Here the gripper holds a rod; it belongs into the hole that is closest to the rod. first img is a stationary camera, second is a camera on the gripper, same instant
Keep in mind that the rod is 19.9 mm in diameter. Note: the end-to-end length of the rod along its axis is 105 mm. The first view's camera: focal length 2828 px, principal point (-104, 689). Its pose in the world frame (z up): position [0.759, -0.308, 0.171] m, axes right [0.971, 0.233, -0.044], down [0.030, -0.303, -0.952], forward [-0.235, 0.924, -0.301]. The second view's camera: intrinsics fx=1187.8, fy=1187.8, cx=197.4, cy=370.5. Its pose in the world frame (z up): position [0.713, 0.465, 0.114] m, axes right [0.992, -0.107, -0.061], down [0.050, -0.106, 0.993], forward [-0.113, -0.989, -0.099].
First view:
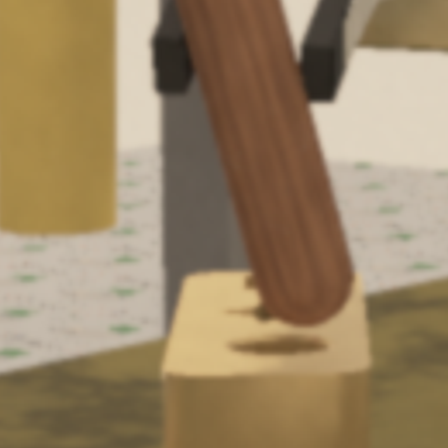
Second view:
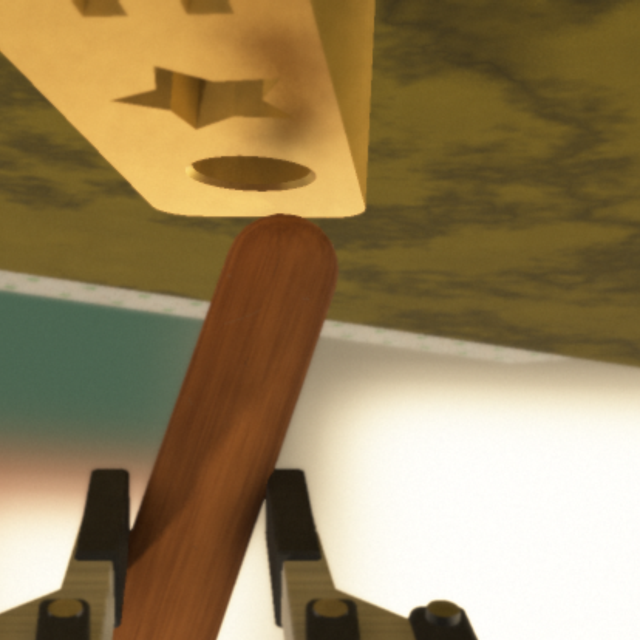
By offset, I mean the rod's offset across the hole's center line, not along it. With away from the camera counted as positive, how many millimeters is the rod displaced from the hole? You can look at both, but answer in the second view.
7.5 mm
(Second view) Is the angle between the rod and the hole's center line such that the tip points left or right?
Right
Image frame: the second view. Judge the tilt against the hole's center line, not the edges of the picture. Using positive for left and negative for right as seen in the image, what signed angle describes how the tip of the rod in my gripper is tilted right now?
-16°
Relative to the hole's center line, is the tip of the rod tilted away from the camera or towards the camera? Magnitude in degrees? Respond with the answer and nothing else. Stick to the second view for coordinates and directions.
1° away
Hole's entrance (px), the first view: (280, 344)
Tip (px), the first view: (317, 324)
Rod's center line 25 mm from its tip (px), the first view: (284, 204)
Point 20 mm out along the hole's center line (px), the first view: (279, 246)
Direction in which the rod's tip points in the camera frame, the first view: [0.29, 0.94, 0.19]
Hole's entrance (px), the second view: (250, 174)
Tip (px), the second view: (299, 219)
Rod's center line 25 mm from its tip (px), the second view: (253, 352)
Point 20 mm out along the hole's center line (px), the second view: (244, 290)
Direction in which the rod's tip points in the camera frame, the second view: [0.33, -0.94, 0.11]
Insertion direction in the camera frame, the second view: [0.06, -0.99, 0.10]
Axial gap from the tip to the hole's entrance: 5.5 mm
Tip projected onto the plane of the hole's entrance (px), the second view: (300, 188)
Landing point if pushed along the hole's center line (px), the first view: (317, 351)
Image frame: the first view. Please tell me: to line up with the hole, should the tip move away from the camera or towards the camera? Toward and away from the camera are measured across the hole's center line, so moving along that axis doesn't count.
Away
